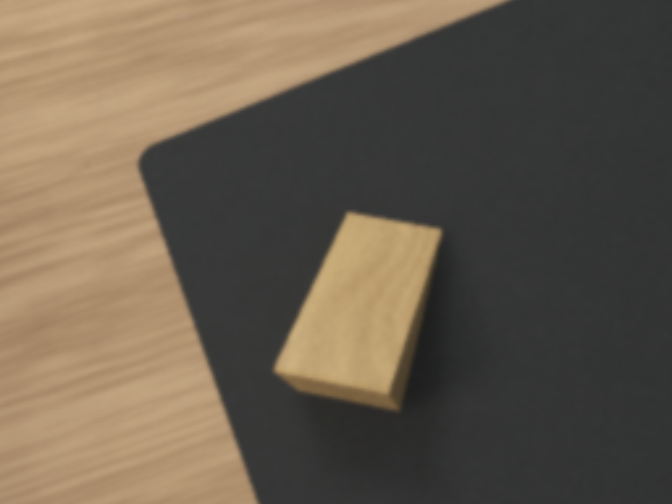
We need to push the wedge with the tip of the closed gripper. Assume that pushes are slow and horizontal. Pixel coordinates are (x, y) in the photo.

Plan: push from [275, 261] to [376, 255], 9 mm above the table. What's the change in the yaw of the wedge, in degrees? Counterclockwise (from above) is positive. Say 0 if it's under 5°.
-38
